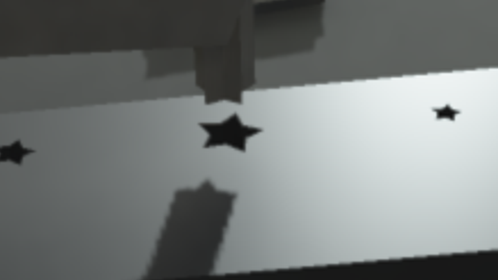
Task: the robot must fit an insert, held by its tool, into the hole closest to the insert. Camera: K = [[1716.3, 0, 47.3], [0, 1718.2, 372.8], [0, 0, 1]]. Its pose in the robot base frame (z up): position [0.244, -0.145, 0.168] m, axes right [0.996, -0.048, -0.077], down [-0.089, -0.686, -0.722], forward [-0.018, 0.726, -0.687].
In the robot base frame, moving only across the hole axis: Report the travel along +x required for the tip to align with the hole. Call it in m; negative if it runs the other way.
0.001

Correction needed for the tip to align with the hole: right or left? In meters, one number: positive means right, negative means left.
0.001

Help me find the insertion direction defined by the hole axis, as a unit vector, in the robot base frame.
[0.00, 0.00, -1.00]

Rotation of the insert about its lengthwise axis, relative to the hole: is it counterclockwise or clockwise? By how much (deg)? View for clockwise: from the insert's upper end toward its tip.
counterclockwise, 8°

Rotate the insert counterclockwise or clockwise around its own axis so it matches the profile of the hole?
clockwise

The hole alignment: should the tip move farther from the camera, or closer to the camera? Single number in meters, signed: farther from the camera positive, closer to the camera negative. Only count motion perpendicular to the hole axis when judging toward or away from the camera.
0.001

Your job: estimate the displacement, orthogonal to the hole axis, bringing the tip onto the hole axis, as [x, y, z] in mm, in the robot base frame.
[0.6, 0.5, 0.0]
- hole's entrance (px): x=229, y=133
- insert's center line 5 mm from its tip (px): x=223, y=62
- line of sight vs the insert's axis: 55°
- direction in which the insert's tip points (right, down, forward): [0.11, 0.71, 0.69]

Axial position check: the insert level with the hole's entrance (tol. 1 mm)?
no
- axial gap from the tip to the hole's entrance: 0.008 m
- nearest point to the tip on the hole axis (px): x=228, y=87
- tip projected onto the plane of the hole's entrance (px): x=225, y=135
